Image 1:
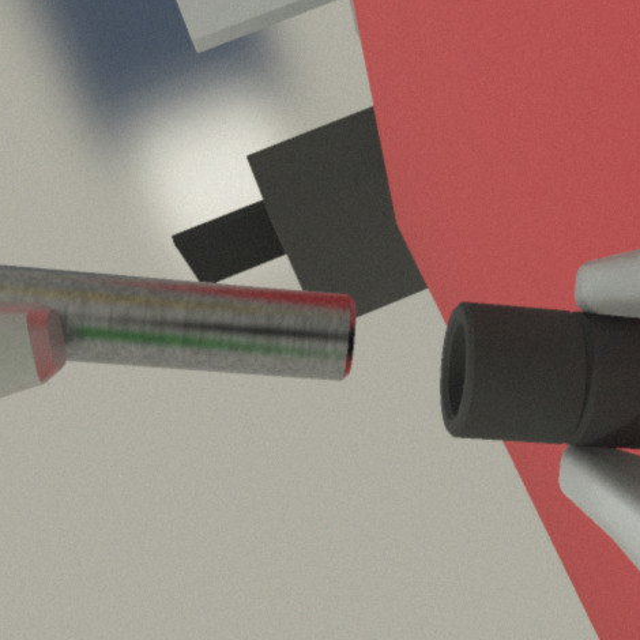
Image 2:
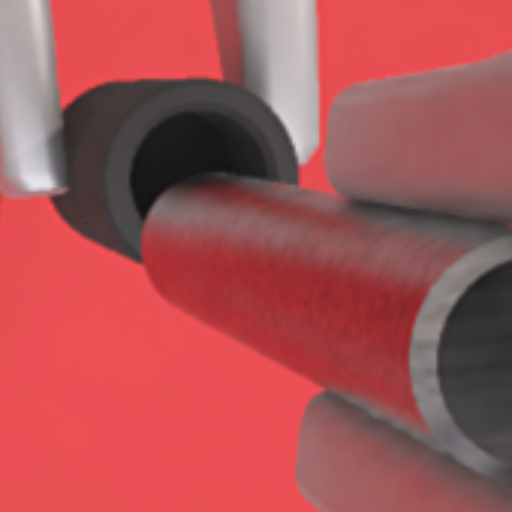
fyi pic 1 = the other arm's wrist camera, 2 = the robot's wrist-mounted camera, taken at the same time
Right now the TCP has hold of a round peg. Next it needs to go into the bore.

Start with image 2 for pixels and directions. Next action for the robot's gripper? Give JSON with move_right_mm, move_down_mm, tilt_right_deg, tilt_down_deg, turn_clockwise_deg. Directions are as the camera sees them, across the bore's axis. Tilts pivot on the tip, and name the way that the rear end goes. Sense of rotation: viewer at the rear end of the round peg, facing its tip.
{"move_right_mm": 1.5, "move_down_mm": -3.1, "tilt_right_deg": 0, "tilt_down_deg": 0, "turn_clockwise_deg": 0}
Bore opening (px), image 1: (453, 368)
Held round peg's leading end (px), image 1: (351, 338)
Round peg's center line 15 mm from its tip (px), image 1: (185, 325)
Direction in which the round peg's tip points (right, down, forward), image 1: [0.99, 0.09, 0.12]
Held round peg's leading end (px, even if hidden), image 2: (211, 244)
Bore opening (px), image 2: (200, 179)
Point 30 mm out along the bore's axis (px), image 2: (361, 213)
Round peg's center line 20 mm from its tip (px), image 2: (319, 282)
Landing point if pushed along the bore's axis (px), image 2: (174, 232)
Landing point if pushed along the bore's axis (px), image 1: (448, 345)

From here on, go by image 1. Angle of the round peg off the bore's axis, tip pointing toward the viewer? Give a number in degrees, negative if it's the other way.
0

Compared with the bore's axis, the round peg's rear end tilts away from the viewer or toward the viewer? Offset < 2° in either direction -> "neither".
neither

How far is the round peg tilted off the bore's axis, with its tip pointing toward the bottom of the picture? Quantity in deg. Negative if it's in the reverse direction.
0

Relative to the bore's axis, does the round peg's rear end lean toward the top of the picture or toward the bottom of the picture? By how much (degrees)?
0°
